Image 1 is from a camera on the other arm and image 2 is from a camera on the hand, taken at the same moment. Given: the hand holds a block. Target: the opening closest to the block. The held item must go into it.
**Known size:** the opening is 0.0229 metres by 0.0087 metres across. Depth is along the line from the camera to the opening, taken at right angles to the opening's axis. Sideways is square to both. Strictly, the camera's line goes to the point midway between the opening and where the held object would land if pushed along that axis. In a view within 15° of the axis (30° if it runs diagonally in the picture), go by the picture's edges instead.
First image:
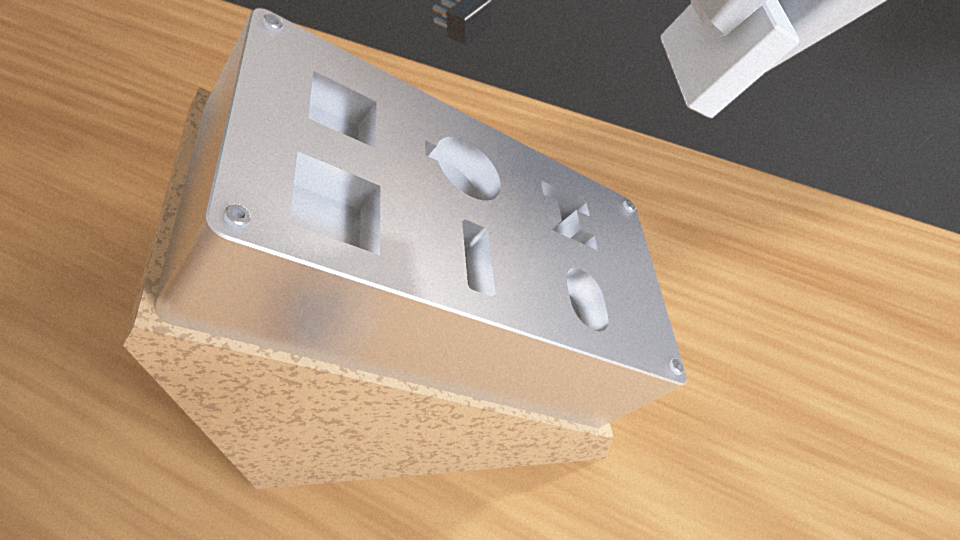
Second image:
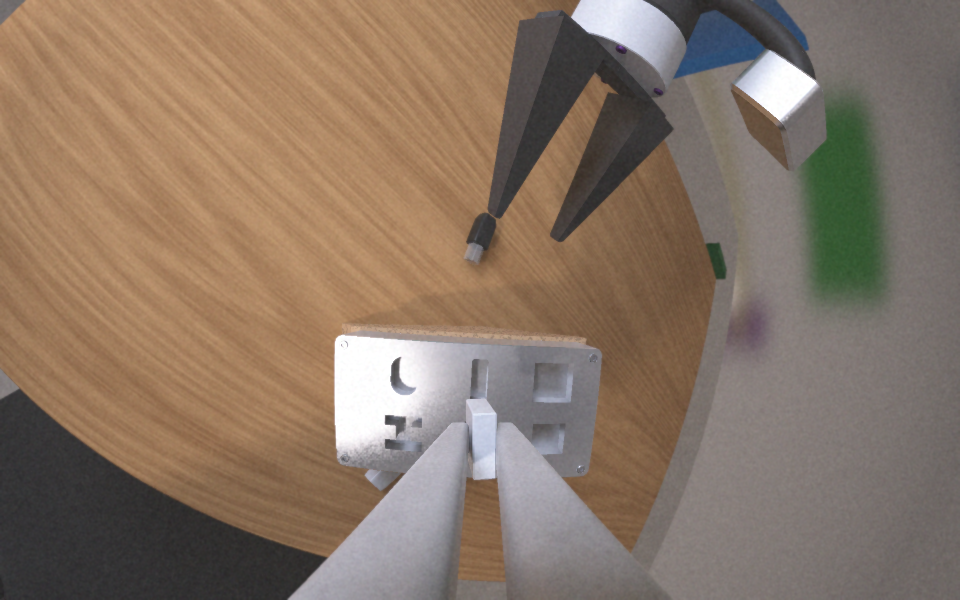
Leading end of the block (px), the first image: (684, 76)
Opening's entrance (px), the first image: (478, 256)
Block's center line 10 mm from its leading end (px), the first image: (723, 39)
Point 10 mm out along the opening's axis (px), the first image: (502, 235)
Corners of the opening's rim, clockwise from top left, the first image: (461, 217), (487, 228), (495, 298), (467, 288)
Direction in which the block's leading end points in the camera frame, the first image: [-0.52, 0.50, 0.69]
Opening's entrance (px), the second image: (479, 380)
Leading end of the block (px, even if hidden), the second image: (476, 428)
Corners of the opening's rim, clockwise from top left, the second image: (472, 358), (488, 359), (486, 402), (469, 401)
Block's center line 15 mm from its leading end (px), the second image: (482, 441)
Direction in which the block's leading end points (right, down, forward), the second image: [-0.13, 0.06, 0.99]
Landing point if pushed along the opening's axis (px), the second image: (472, 386)
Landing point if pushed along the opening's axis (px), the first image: (487, 250)
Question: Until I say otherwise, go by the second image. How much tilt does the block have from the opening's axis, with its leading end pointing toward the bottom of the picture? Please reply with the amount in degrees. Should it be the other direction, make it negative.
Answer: 2
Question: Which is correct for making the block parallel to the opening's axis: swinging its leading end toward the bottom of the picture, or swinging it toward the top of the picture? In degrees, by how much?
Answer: 2° up
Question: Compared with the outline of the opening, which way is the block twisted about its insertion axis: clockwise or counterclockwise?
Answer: It's twisted counterclockwise.
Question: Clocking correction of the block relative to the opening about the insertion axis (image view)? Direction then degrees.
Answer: CW 3 deg
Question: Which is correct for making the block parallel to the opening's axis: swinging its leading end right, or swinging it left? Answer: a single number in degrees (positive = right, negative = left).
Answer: 5
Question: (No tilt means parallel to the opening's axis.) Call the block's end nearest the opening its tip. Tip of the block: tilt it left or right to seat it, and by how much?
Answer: Right by 5°
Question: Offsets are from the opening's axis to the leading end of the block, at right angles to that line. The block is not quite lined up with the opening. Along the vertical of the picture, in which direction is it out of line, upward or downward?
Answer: Downward
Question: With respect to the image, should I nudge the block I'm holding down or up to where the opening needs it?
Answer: up
